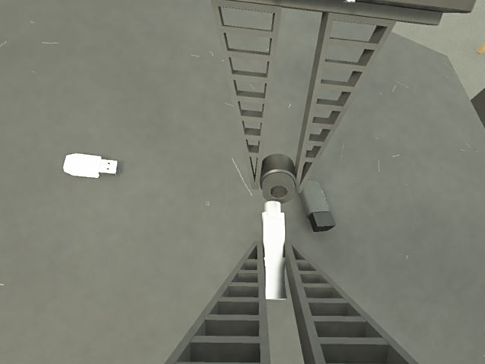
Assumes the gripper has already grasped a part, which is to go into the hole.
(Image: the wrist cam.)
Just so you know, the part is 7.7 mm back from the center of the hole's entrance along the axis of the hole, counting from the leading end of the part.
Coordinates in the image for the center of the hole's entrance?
[278, 192]
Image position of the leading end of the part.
[272, 203]
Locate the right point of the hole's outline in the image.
[286, 192]
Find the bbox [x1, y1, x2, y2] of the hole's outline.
[270, 186, 286, 198]
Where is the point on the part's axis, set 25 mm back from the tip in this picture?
[273, 247]
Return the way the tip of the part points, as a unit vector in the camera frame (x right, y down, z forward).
[0.00, -0.93, 0.37]
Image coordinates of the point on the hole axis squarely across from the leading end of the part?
[279, 202]
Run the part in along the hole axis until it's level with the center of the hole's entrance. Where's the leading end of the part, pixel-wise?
[272, 194]
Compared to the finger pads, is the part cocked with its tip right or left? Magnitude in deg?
0°
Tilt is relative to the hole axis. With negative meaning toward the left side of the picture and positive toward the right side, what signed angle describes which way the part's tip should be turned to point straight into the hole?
-2°
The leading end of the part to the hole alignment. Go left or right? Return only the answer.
Right
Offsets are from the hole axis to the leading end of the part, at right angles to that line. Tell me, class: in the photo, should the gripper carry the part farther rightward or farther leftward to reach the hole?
It should carry it farther rightward.
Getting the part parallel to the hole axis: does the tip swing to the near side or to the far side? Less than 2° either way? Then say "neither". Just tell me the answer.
Far side
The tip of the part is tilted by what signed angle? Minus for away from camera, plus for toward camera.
+25°
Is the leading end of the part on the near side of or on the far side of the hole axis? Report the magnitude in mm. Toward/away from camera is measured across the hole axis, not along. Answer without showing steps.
1.1 mm to the far side
